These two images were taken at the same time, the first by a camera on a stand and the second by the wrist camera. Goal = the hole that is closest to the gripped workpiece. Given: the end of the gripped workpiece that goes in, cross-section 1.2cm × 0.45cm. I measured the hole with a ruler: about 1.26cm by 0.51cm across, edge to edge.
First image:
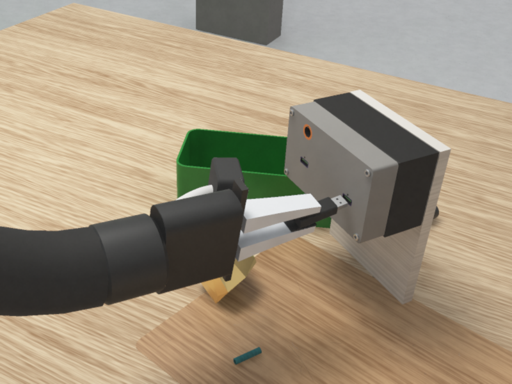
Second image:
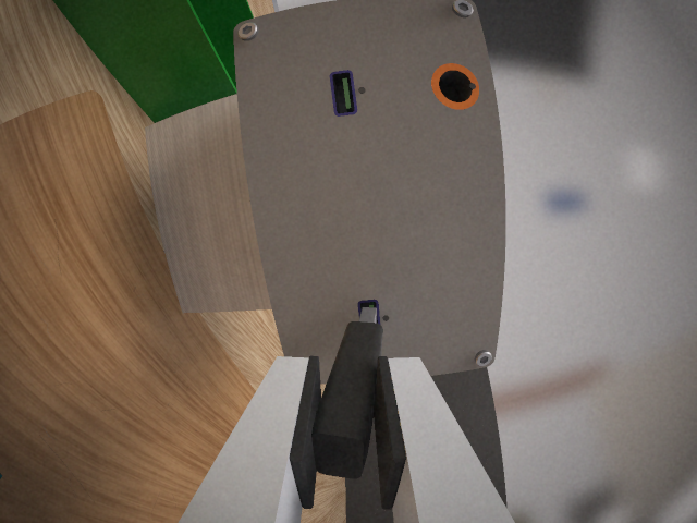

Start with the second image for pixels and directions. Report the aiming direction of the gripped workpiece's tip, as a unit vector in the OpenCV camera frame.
[0.17, -0.30, 0.94]
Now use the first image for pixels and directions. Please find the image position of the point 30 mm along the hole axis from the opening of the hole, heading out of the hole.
(319, 207)
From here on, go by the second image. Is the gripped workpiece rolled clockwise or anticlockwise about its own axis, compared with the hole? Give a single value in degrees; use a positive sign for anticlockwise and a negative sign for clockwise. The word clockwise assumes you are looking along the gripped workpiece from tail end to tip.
-7
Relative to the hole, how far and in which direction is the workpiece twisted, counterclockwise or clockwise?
It's twisted 7° clockwise.
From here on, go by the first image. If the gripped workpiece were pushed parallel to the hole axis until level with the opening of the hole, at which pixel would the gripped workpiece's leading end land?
(346, 199)
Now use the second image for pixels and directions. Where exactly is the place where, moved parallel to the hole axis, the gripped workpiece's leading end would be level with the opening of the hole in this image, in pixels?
(369, 319)
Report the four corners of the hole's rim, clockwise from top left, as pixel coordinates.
(360, 302), (375, 301), (378, 334), (363, 336)
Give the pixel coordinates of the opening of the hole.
(369, 319)
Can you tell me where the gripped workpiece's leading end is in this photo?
(369, 323)
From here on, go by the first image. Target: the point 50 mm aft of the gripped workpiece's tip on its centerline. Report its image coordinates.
(296, 219)
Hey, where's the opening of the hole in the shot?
(347, 199)
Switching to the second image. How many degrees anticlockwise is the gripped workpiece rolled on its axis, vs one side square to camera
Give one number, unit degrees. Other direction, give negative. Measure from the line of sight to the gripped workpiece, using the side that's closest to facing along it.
8
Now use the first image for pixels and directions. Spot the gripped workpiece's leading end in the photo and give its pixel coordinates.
(343, 200)
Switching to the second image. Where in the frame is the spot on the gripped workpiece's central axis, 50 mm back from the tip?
(337, 457)
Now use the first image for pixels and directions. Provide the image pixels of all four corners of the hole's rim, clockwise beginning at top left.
(343, 193), (351, 200), (350, 205), (342, 198)
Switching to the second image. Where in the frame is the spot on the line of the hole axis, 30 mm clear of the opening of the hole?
(370, 378)
